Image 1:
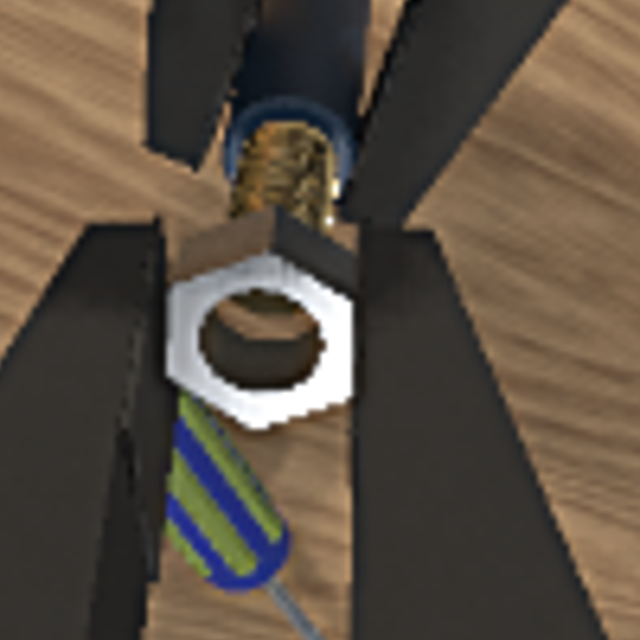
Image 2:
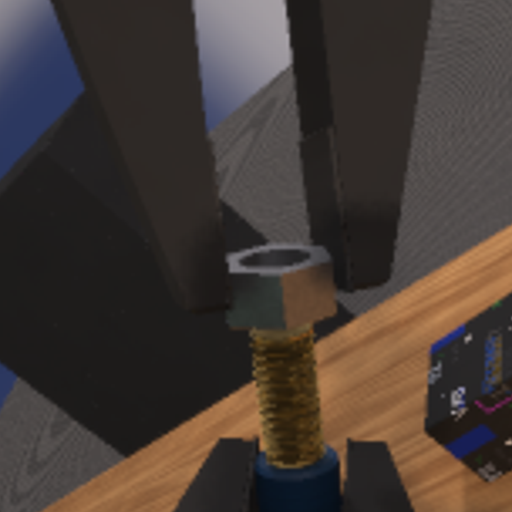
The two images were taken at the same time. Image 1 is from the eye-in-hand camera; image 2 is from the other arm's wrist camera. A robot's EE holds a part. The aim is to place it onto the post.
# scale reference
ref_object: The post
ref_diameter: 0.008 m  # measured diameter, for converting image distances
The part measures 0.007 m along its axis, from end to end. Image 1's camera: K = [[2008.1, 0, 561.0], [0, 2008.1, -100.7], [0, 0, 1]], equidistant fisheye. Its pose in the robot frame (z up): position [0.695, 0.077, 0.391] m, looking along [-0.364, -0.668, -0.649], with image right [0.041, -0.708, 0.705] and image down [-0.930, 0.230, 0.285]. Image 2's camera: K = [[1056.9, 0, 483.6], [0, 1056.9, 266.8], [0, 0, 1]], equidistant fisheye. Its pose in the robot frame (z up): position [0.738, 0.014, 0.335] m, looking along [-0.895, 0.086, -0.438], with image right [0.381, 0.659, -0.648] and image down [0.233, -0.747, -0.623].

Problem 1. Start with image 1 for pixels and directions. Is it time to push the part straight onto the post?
Yes. It's lined up and straight, so slide it straight on.
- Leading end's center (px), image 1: x=269, y=289
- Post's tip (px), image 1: x=271, y=275
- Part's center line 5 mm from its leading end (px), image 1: x=263, y=328
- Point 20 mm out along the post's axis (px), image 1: x=247, y=440
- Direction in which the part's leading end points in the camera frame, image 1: [-0.05, -0.36, 0.93]
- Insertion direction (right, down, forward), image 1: [-0.05, -0.36, 0.93]
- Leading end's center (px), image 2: x=280, y=313
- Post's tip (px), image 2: x=281, y=328
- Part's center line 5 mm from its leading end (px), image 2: x=276, y=273
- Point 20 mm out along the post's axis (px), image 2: x=266, y=164
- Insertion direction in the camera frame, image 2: [0.04, 0.96, 0.27]
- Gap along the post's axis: 2 mm
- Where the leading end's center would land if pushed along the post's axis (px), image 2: x=281, y=328
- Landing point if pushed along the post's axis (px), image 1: x=271, y=275
